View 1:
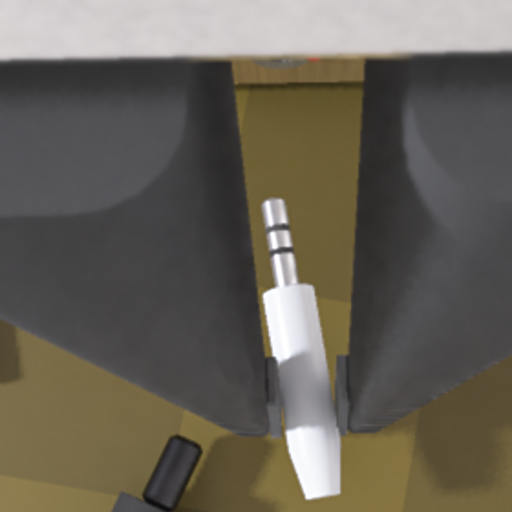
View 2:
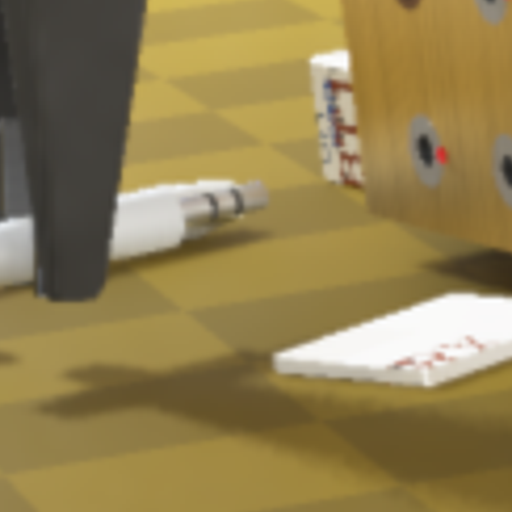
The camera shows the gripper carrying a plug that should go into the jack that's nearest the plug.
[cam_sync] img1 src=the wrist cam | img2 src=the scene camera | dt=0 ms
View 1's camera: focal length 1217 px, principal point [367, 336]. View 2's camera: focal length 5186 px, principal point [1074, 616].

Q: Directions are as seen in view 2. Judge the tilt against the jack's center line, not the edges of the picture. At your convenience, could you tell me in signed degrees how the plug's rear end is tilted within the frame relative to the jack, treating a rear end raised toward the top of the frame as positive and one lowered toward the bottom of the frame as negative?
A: -2°

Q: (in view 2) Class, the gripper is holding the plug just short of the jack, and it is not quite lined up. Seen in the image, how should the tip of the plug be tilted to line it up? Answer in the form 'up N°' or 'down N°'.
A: down 2°

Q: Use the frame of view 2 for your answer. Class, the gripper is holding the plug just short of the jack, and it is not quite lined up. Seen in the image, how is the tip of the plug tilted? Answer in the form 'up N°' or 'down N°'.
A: up 2°

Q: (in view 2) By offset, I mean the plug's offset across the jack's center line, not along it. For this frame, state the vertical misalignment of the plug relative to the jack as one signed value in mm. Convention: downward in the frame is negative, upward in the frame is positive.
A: -1.4 mm

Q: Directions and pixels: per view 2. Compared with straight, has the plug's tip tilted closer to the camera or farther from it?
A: Farther from the camera.

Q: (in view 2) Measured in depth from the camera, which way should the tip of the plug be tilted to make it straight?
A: Toward the camera

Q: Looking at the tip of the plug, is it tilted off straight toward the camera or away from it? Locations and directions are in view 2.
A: Away

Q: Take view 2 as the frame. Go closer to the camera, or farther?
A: Closer.

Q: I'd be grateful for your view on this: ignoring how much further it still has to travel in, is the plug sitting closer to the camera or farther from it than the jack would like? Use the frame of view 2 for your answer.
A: farther
